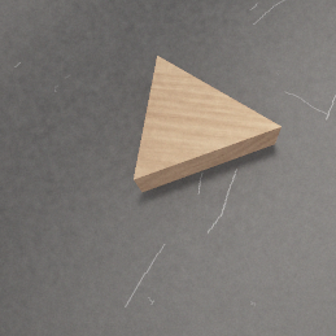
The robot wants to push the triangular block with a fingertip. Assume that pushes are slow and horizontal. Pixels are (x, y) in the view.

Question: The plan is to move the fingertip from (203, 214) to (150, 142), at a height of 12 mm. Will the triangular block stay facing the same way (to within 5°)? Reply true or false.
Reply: false
